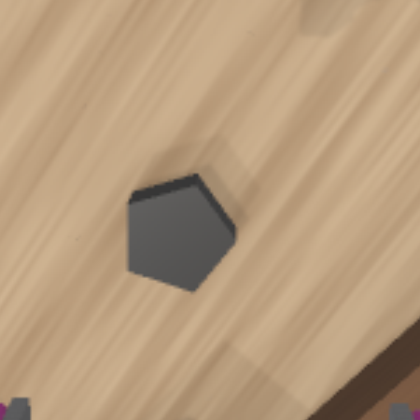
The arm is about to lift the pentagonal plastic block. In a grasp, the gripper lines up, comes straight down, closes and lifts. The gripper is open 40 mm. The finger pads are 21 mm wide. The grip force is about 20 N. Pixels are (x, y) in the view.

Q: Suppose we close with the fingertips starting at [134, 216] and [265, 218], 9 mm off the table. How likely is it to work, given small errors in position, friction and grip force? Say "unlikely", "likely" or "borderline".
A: borderline
